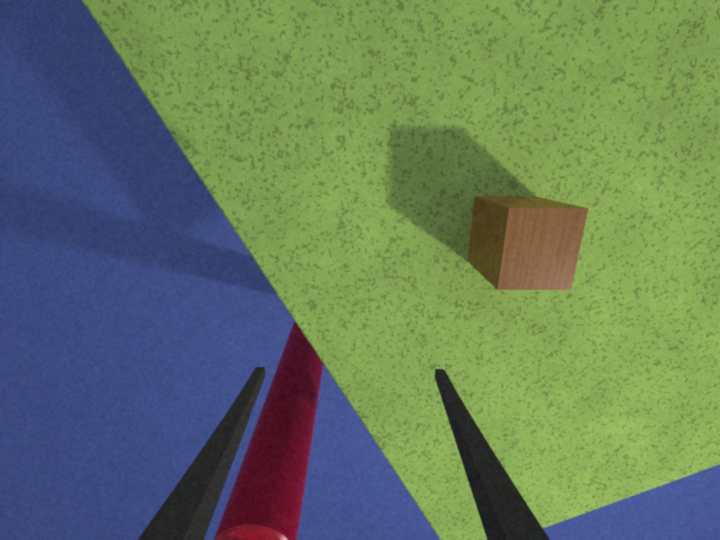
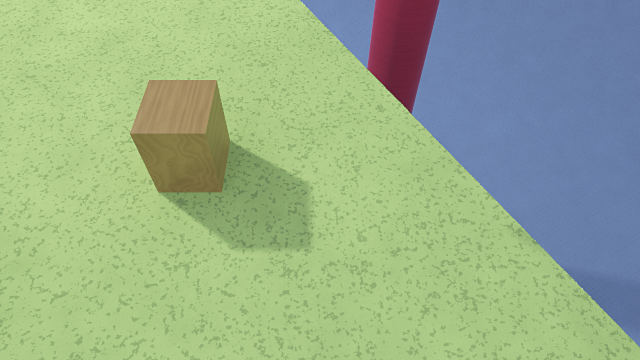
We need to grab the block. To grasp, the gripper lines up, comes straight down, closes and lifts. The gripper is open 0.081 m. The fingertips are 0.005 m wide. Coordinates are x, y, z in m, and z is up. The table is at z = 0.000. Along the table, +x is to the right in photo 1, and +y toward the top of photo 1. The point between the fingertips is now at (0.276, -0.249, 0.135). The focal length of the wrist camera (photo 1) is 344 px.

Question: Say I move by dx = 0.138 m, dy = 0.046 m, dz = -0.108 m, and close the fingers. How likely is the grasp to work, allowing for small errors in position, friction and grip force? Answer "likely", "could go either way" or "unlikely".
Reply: could go either way

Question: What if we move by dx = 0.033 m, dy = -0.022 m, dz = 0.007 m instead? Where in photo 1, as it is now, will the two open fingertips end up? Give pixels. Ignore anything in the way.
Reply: (335, 418) and (504, 420)

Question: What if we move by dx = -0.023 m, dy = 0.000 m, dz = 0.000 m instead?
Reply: (217, 371) and (387, 372)
